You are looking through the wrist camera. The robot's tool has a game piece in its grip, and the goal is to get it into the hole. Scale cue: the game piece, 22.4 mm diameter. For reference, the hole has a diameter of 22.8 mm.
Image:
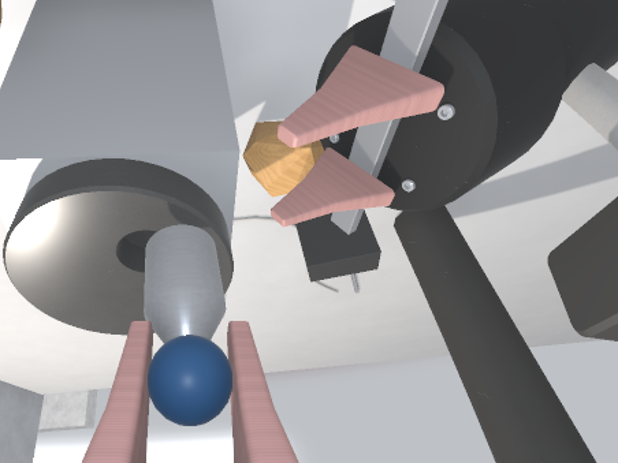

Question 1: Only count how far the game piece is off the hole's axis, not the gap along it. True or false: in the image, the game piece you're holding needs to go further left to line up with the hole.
True
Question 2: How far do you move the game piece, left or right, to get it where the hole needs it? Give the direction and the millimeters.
11.4 mm left
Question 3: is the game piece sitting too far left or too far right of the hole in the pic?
too far right
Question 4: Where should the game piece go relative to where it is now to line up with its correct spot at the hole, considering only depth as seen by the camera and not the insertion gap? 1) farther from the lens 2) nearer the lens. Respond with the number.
1
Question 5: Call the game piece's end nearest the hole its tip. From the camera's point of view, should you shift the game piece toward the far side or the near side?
The far side
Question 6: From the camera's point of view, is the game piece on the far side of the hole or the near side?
The near side
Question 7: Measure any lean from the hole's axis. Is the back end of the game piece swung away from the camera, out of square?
No
